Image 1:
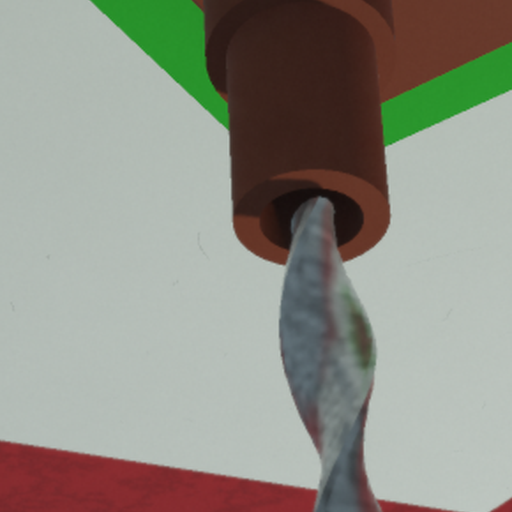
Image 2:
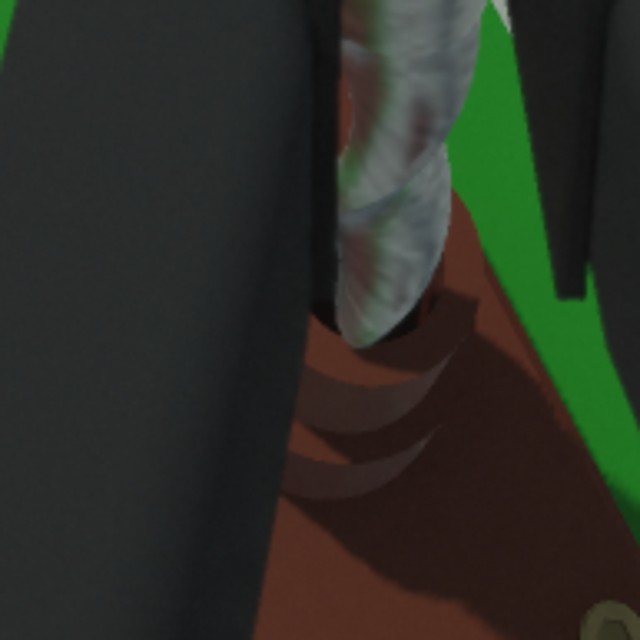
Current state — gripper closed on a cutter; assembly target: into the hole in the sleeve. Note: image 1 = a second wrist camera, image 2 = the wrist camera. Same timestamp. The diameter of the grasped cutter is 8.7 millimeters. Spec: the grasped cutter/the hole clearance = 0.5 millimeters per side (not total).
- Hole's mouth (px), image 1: (311, 221)
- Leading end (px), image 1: (312, 220)
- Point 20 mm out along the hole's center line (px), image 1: (324, 413)
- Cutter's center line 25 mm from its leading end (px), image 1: (345, 481)
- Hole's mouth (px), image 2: (369, 262)
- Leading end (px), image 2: (368, 280)
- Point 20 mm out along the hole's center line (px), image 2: (402, 184)
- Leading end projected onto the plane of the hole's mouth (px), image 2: (367, 283)
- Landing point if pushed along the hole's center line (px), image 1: (311, 213)
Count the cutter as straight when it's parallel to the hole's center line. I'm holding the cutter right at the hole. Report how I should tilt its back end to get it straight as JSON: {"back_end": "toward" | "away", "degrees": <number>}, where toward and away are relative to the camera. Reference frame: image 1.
{"back_end": "toward", "degrees": 9}
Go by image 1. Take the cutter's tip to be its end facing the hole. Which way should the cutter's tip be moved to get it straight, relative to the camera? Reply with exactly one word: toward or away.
away
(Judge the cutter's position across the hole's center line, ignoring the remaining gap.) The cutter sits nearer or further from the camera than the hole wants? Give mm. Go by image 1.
Nearer, 1.3 mm.
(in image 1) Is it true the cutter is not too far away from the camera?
Yes
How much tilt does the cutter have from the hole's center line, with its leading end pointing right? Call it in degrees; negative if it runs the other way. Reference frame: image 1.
-3
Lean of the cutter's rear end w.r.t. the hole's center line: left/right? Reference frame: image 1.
Right
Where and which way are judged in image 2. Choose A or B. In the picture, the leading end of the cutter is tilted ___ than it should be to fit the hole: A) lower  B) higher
A
